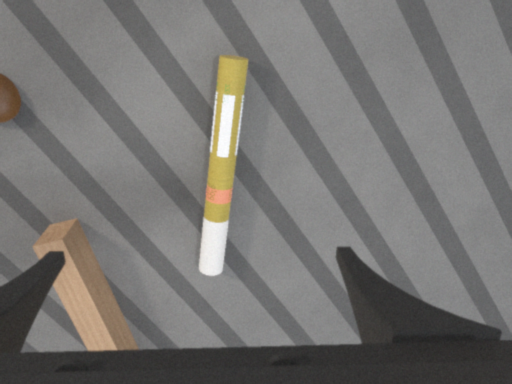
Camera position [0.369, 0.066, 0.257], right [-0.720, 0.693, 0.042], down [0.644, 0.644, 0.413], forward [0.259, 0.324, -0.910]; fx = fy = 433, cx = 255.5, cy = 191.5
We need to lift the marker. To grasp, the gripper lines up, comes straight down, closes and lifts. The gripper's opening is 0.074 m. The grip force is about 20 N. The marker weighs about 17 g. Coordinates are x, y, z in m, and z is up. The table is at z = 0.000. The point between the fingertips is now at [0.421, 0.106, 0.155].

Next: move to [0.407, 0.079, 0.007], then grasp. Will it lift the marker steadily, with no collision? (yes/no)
yes

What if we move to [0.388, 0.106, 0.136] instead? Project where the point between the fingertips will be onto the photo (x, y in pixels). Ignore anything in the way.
[285, 149]

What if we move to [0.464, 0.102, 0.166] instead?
[84, 360]

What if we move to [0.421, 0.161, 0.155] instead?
[330, 358]

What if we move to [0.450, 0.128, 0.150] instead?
[193, 341]
